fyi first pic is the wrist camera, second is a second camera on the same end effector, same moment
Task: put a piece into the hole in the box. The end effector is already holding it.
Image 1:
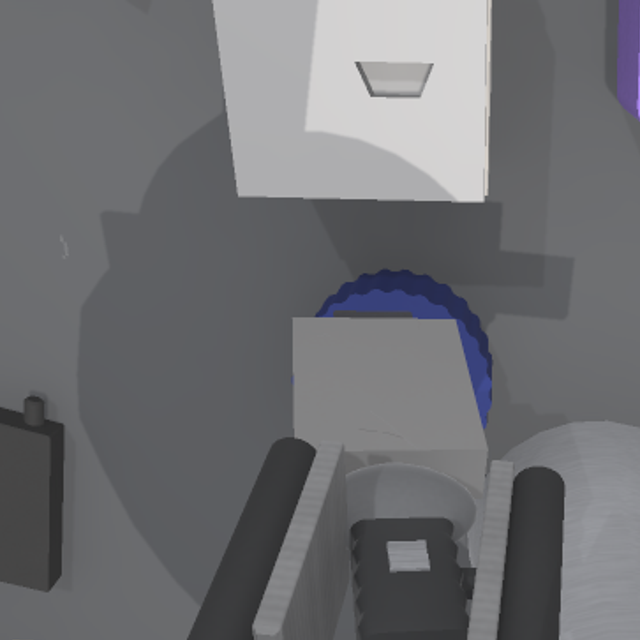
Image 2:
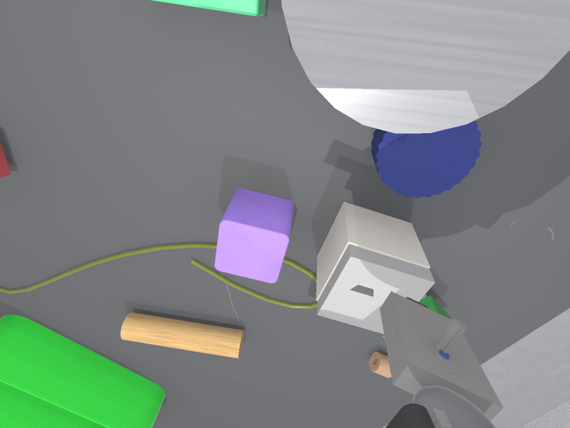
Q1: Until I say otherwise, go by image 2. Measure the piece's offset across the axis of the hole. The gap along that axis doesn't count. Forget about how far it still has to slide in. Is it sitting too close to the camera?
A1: Yes
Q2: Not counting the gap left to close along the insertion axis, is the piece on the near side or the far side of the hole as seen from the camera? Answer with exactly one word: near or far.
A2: near
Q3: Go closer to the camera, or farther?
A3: Farther.
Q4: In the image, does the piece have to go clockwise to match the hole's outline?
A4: No.
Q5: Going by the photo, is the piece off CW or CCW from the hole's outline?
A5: It's off 4° CW.
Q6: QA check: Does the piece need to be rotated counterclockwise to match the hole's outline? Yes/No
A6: Yes
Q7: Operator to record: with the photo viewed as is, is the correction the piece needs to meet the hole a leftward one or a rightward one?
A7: Leftward
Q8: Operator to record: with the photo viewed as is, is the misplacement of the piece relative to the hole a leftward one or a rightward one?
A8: Rightward
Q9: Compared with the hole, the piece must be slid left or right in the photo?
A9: Left
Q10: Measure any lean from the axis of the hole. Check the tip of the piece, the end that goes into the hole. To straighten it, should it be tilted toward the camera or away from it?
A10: Toward the camera
